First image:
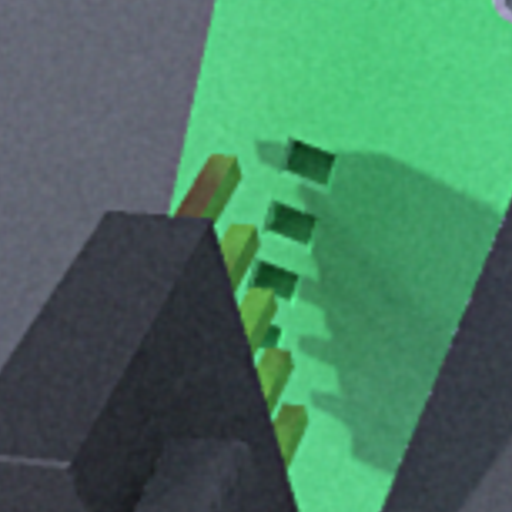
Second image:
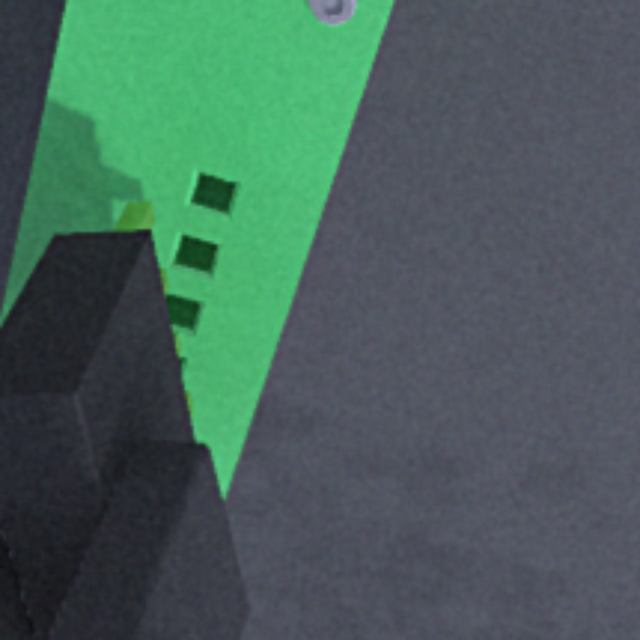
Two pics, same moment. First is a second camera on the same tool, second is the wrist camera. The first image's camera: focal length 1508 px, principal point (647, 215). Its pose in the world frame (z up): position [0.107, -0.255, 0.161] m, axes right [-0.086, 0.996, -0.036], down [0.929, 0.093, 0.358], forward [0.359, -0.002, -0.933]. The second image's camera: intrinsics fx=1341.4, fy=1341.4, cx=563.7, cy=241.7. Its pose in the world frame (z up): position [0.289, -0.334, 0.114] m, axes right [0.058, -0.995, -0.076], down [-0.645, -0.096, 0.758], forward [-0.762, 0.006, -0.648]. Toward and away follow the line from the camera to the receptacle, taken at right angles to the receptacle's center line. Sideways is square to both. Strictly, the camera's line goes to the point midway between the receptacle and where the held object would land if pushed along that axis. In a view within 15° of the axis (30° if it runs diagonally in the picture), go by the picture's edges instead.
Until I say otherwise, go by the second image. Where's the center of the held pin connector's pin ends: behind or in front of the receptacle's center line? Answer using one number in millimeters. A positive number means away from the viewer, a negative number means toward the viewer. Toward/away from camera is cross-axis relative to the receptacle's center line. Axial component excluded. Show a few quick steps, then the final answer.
The second image: leading end at (169, 341), receptacle at (177, 313)
The first image: leading end at (263, 297), receptacle at (274, 283)
Let g be the gap along the axis, d the offset away from the second image's camera, and s the offset to the right in the second image
s ≈ 0.1 mm
In the second image it looks 3.1 mm out along the axis: 0.6 g + 0.8 d = 3.1
In the first image it looks 1.6 mm out along the axis: 0.73 g - 0.68 d + 0.07 s = 1.6
Solving: g = 3.4 mm, d = 1.3 mm
So: 1.3
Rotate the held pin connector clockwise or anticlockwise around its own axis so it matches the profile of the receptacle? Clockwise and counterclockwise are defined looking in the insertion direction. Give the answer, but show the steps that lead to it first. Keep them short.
Across its leading end, its midline runs from (158, 341) to (180, 340)
Matched to the receptacle, that would run from (158, 338) to (180, 344)
So it's rolled about 23° anticlockwise
So: clockwise
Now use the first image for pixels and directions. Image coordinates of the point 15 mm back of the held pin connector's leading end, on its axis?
(204, 415)
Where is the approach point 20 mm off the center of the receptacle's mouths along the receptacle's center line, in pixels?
(193, 433)
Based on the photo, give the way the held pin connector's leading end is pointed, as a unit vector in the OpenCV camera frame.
[0.16, -0.64, 0.75]
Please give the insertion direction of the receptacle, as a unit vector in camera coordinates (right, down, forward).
[0.16, -0.62, 0.77]
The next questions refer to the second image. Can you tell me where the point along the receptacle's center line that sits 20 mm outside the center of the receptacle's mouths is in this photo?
(136, 431)
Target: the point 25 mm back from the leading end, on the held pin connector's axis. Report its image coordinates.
(111, 493)
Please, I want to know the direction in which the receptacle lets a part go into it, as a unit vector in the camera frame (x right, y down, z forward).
[-0.04, -0.53, 0.85]
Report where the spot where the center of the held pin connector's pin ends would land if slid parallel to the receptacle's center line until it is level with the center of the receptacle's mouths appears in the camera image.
(175, 323)
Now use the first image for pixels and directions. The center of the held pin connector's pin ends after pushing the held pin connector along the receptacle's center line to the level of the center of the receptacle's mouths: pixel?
(276, 274)
